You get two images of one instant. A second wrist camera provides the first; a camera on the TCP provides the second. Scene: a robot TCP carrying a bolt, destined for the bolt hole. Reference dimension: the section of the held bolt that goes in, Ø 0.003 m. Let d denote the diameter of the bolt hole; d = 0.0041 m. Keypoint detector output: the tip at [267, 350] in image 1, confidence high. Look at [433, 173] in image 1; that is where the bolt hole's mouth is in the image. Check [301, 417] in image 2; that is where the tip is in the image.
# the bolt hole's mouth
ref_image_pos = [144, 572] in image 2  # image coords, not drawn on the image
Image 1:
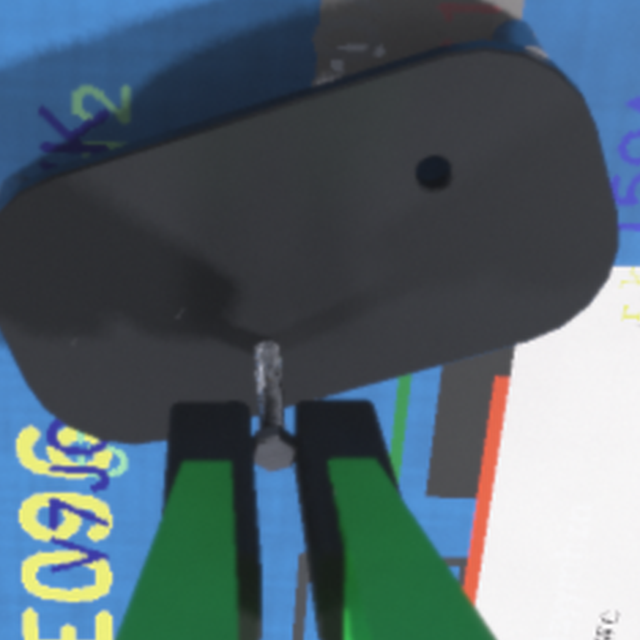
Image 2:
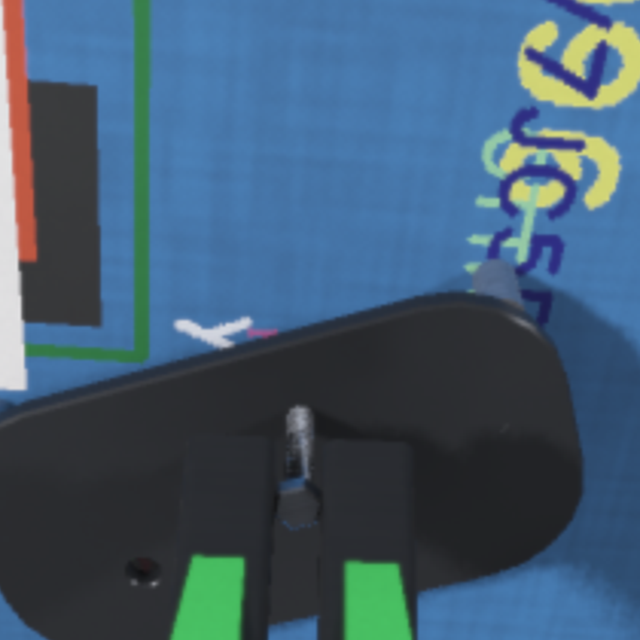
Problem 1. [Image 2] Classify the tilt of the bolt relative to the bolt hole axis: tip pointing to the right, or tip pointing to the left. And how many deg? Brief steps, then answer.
Tip at [301, 417]
10 mm back along its center line: [299, 462]
If it were straight, that would be at [301, 468]
The difference has a component of 2.9 px to the left
At about 9.3 px/mm, that's 2.9 / 9.3 = 0.3 mm
Its back end leans asin(0.3 / 10) = 2° that way, so its tip points to the right
So: 2 degrees right
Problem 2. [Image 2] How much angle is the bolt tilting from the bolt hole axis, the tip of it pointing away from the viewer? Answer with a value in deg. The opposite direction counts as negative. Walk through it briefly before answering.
Tip at [301, 417]
10 mm back along its center line: [299, 462]
If it were straight, that would be at [301, 468]
The difference has a component of 5.5 px toward the viewer
At about 7.74 px/mm, that's 5.5 / 7.74 = 0.7 mm
Its back end leans asin(0.7 / 10) = 4° that way, so its tip points away from the viewer
So: 4
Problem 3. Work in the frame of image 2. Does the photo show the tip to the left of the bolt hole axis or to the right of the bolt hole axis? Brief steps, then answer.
Tip at [301, 417], bolt hole at [144, 572]
Gap along the axis ≈ 0.3 mm
Pushed straight in, it lands at [301, 415]
Its miss has a component of 146.1 px to the right
Scale that way ≈ 8.46 px/mm
Offset = 146.1 / 8.46 = 17.3 mm
So: right
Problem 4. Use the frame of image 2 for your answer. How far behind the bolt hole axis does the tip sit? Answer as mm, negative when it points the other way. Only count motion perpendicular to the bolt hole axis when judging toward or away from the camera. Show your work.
Image 2: tip at [301, 417], bolt hole at [144, 572]
Image 1: tip at [267, 350], bolt hole at [433, 173]
Let g be the gap along the axis, d the offset away from image 2's camera, and s the offset to the right in image 2
s ≈ 17.3 mm
In image 2 it looks -19.6 mm out along the axis: 0.64 g + 0.77 d - 0.06 s = -19.6
In image 1 it looks 15.0 mm out along the axis: 0.43 g - 0.84 d - 0.32 s = 15.0
Solving: g = 0.3 mm, d = -24.3 mm
So: -24.3
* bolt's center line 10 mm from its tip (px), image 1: [270, 401]
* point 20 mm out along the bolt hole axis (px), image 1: [457, 256]
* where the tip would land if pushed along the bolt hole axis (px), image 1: [267, 348]
